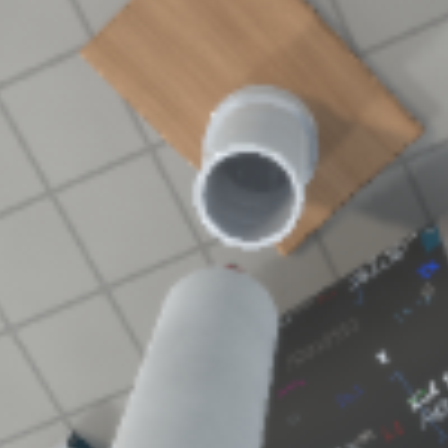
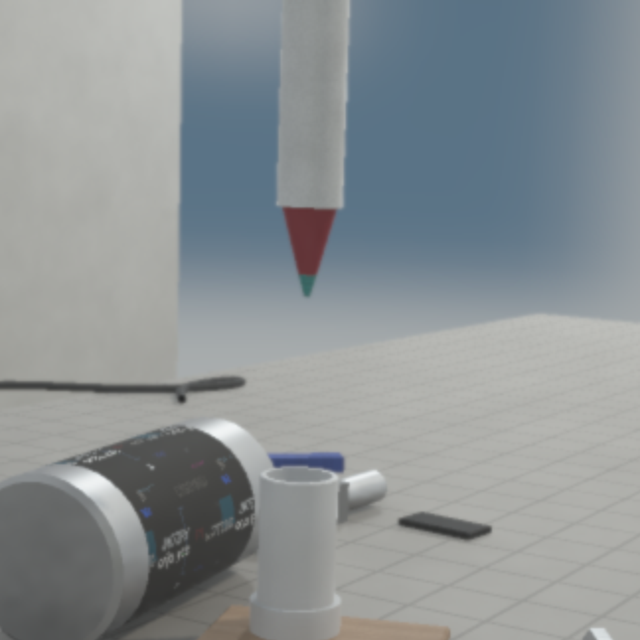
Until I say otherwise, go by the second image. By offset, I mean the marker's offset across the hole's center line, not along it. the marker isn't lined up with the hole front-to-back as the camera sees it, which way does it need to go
back, away from the camera

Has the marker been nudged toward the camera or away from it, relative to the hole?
Toward it

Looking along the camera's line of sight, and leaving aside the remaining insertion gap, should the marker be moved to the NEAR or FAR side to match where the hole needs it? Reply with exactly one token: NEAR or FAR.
FAR
